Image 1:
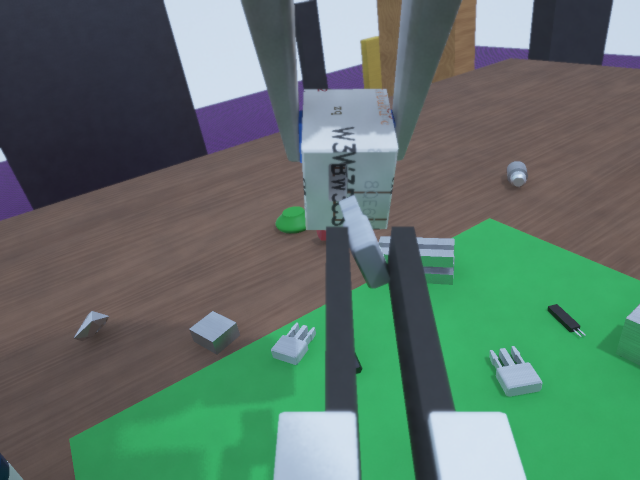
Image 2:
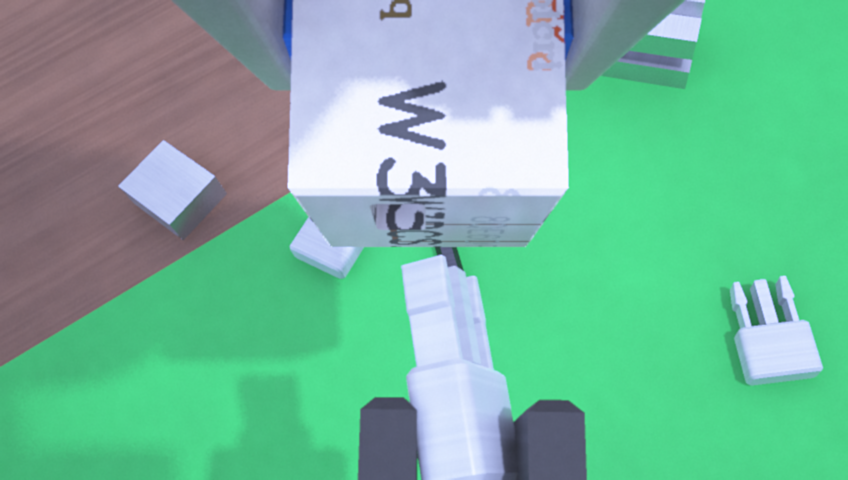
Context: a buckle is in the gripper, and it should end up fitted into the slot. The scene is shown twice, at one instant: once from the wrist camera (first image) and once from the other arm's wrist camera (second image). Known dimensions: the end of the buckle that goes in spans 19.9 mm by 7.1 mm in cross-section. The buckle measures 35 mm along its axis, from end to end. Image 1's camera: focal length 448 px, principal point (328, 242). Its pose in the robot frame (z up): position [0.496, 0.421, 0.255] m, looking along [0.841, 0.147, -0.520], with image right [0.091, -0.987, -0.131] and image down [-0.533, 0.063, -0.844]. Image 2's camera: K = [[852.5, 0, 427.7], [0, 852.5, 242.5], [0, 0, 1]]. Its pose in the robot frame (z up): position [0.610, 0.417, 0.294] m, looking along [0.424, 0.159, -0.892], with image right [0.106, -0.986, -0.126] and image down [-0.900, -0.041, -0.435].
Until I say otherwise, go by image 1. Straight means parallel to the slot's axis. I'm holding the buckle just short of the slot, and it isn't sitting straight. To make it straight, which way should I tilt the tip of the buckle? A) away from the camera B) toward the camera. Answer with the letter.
B

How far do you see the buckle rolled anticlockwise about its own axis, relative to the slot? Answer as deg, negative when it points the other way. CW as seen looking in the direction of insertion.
21

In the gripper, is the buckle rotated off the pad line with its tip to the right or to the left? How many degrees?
10° left

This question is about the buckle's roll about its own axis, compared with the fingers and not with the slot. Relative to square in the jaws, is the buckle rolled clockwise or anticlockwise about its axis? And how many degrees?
22° anticlockwise

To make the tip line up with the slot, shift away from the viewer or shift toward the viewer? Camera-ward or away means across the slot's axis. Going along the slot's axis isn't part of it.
Toward

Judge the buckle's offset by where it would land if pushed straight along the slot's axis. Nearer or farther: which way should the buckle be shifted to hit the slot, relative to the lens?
Nearer

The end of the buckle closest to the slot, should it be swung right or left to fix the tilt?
It should be swung right.

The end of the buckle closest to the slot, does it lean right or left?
It leans left.
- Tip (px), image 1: (353, 213)
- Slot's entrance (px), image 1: (338, 183)
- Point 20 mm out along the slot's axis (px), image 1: (339, 216)
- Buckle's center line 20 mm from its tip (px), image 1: (364, 242)
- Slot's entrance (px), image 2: (399, 218)
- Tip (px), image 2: (440, 272)
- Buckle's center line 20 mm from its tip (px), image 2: (460, 390)
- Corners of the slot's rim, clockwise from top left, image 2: (368, 204), (425, 204), (425, 230), (377, 230)
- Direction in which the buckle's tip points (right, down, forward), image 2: [-0.15, -0.94, 0.31]
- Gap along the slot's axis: 7.0 mm
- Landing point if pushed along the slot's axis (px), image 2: (440, 230)
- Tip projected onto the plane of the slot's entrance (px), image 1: (352, 202)

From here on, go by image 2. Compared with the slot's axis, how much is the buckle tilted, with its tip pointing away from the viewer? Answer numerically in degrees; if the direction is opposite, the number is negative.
9

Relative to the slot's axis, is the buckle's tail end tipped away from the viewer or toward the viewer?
Toward
